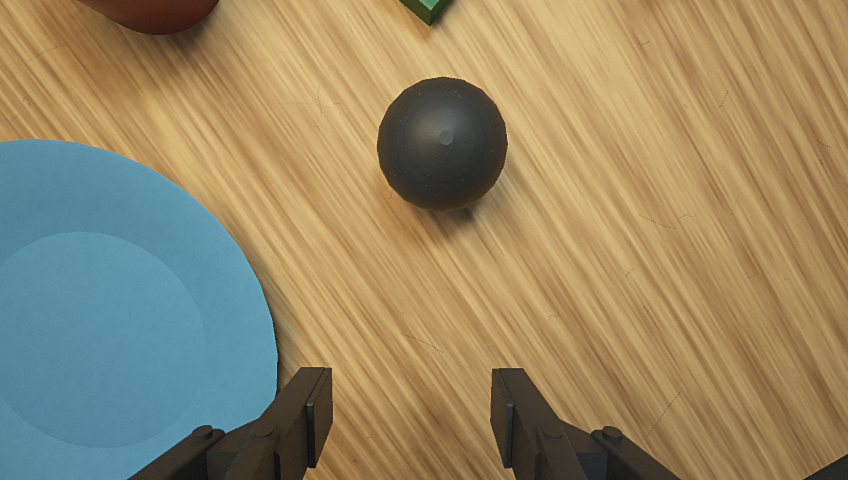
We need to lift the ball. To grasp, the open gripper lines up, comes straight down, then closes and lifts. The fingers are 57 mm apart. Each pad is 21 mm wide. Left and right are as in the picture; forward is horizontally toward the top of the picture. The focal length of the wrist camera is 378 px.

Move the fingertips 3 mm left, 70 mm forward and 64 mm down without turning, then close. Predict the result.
A finger hits the ball on the way in.

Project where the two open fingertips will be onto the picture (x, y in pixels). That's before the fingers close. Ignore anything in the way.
(351, 197) and (463, 198)

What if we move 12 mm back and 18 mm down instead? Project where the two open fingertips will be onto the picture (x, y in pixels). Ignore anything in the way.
(343, 399) and (482, 399)

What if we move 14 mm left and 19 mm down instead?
(309, 370) and (448, 370)

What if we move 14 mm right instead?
(370, 394) and (528, 395)

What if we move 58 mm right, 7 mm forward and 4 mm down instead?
(491, 368) and (644, 369)

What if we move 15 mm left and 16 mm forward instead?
(289, 351) and (450, 352)

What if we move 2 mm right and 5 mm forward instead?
(336, 382) and (495, 382)

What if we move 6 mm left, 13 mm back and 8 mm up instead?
(311, 442) and (477, 443)

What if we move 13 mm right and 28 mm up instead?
(357, 445) and (554, 445)
